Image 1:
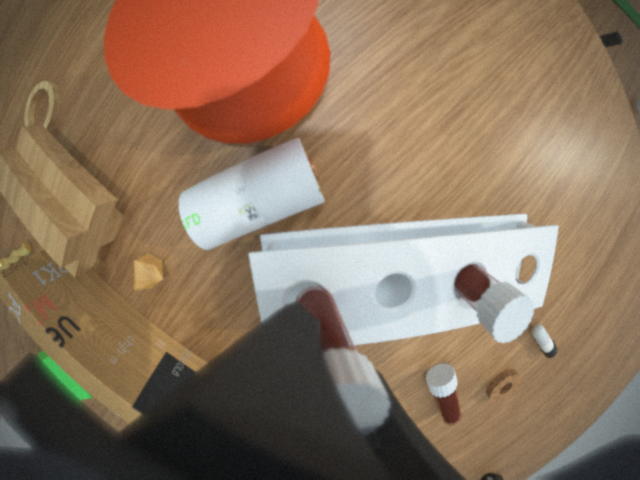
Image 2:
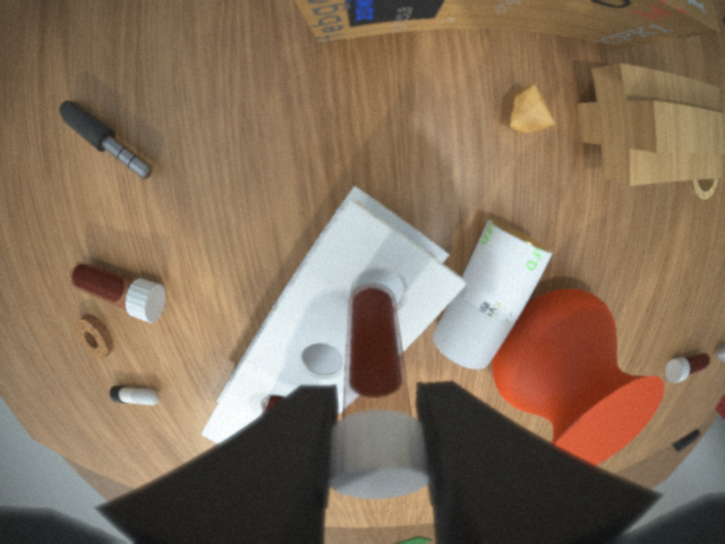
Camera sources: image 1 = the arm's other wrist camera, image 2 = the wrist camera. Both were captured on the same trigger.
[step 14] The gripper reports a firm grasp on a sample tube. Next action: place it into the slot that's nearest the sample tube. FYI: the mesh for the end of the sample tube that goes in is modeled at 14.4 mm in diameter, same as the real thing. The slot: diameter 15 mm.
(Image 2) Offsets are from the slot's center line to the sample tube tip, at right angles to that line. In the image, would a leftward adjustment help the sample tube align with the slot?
No
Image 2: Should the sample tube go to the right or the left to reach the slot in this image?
The right
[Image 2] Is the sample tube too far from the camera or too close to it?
Too far from the camera, by 2.2 mm.
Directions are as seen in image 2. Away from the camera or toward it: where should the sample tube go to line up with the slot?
Toward it
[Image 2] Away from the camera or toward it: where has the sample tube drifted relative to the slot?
Away from it
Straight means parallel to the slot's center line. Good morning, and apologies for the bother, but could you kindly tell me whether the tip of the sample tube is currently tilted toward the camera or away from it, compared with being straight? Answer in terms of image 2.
Toward
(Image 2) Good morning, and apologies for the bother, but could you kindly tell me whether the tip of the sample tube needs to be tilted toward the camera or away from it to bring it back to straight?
Away
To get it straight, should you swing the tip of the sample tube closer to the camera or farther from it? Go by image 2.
farther
